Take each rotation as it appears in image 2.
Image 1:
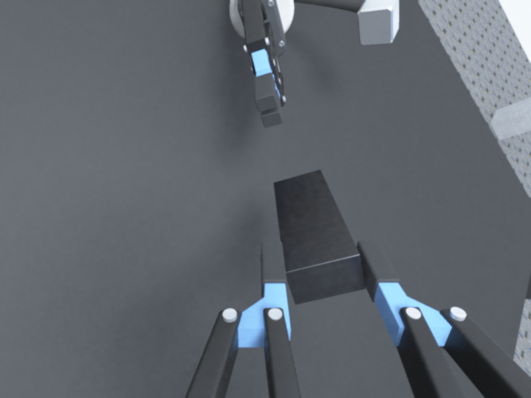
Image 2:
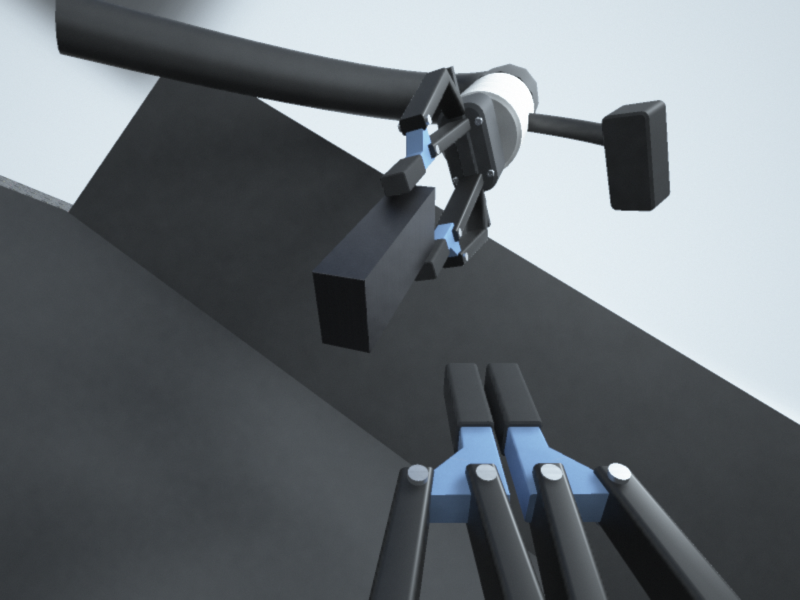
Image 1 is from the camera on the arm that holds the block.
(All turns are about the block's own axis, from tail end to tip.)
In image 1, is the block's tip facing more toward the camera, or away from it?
away
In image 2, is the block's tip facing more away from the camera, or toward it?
toward
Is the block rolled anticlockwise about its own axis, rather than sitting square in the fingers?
no
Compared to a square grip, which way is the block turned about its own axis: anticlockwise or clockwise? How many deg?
clockwise, 17°
